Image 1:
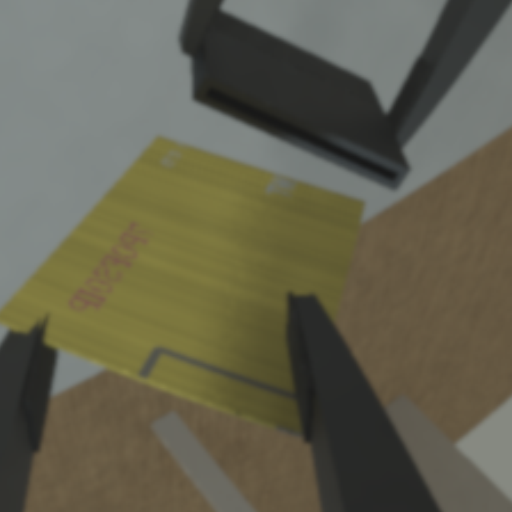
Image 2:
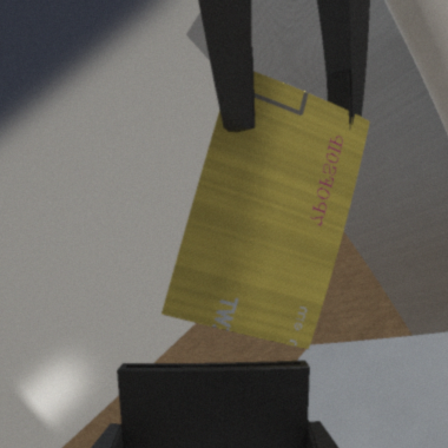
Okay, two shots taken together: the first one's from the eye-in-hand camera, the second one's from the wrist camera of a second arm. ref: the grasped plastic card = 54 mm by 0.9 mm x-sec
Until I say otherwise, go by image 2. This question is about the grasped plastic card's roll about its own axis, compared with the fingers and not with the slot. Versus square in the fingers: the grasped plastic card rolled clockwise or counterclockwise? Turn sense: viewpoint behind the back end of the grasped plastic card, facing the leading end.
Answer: clockwise
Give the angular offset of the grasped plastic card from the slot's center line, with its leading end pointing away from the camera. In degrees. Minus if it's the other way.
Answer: -3
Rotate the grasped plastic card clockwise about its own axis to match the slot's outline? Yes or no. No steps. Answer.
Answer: yes
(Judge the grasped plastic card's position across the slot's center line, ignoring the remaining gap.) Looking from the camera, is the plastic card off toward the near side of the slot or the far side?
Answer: Far side
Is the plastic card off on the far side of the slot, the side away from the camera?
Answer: Yes
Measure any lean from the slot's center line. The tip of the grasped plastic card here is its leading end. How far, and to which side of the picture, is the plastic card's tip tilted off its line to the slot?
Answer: 18° to the left
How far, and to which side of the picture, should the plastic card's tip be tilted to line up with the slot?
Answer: 18° to the right
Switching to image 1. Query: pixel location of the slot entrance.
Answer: (305, 136)
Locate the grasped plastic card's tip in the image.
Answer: (260, 169)
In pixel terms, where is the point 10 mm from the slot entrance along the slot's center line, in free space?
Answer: (311, 155)
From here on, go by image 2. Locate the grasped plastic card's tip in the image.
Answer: (239, 333)
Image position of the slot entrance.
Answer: (212, 365)
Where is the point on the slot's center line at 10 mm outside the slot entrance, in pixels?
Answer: (212, 335)
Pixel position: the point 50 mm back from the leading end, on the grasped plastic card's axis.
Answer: (280, 188)
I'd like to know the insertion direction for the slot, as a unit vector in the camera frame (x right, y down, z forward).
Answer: [0.03, 0.99, 0.11]
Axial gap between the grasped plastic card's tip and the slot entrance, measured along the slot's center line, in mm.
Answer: 8.3 mm
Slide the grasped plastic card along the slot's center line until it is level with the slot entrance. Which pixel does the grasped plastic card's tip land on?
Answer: (239, 357)
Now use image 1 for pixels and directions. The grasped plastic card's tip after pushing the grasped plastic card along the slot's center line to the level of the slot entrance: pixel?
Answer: (257, 153)
